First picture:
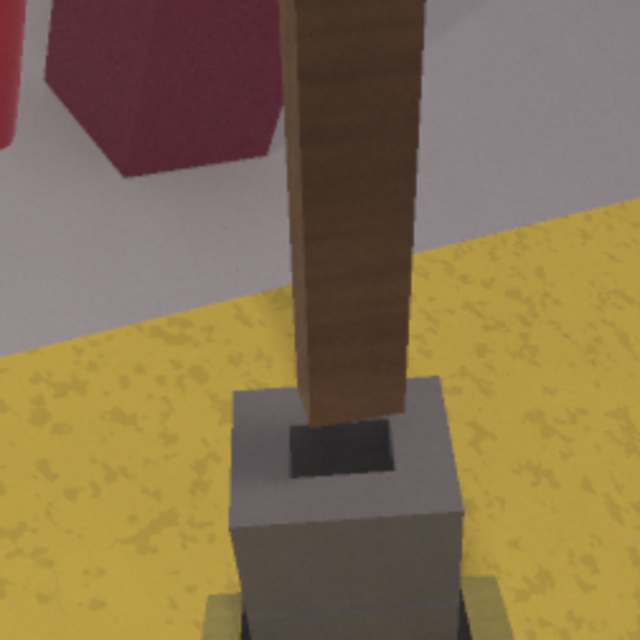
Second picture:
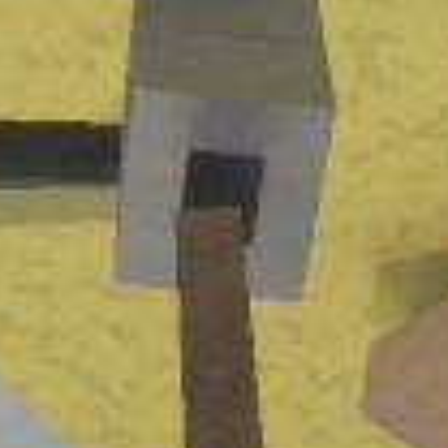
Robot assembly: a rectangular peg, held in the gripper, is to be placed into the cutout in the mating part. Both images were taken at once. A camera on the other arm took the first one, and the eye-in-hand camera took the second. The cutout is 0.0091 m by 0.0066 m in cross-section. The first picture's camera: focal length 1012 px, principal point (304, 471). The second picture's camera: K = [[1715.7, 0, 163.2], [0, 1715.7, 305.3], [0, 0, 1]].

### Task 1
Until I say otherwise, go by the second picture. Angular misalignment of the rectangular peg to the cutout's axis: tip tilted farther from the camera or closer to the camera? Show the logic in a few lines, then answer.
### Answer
If it were straight, the rectangular peg would be seen about 31° from end-on
It's seen about 34° from end-on
Its tail end leans 34 - 31 = 3° farther from the camera, so its tip points closer to the camera
Answer: Closer
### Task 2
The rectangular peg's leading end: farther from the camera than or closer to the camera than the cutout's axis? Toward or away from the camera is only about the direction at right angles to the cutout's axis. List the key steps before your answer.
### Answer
The second picture: tip at (209, 246), cutout at (221, 199)
The first picture: tip at (349, 400), cutout at (340, 446)
Let g be the gap along the axis, d the offset away from the second picture's camera, and s the offset to the right in the second picture
s ≈ -1.1 mm
In the second picture it looks 3.9 mm out along the axis: 0.5 g + 0.87 d + 0.01 s = 3.9
In the first picture it looks 3.8 mm out along the axis: 0.71 g + 0.11 d + 0.7 s = 3.8
Solving: g = 6.3 mm, d = 0.9 mm
Answer: Farther
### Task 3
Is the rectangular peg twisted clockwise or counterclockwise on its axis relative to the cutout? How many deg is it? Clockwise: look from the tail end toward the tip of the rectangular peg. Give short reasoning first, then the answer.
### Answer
Across its tip, its midline runs from (177, 249) to (242, 244)
Matched to the cutout, that would run from (177, 244) to (242, 249)
So it's rolled about 10° counterclockwise
Answer: 10° counterclockwise
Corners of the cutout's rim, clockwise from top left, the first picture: (289, 425), (388, 417), (394, 469), (290, 477)
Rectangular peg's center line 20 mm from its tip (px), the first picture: (350, 186)
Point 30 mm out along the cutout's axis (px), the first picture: (317, 138)
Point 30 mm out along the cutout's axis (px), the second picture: (229, 403)
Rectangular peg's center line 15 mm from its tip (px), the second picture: (217, 355)
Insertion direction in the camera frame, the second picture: [0.01, -0.55, 0.84]
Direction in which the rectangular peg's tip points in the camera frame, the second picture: [-0.02, -0.59, 0.81]
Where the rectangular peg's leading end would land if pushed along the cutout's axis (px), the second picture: (208, 209)
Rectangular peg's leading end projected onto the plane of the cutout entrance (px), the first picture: (353, 453)
